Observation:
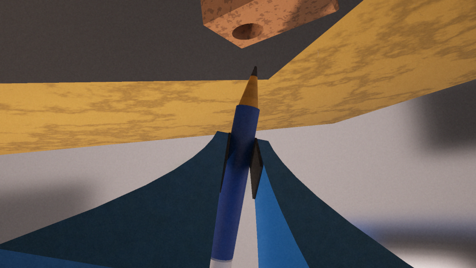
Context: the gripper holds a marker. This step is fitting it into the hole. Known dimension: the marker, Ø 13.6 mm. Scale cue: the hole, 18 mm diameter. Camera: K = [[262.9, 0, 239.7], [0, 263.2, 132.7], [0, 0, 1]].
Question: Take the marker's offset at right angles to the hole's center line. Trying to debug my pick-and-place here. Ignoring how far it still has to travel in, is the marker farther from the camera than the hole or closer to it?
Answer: Farther
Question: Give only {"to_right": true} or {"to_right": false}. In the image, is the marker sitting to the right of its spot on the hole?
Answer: {"to_right": true}
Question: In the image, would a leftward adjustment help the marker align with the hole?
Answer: Yes
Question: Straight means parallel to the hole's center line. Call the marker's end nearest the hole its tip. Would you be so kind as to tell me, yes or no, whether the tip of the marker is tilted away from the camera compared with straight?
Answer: Yes
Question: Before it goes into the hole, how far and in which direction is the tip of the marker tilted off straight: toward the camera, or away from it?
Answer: 2.7° away from the camera
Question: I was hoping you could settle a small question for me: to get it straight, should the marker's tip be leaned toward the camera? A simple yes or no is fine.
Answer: Yes
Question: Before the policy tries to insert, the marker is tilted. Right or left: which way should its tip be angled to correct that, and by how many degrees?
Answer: Left, 17.8 degrees
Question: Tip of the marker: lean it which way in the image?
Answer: Left
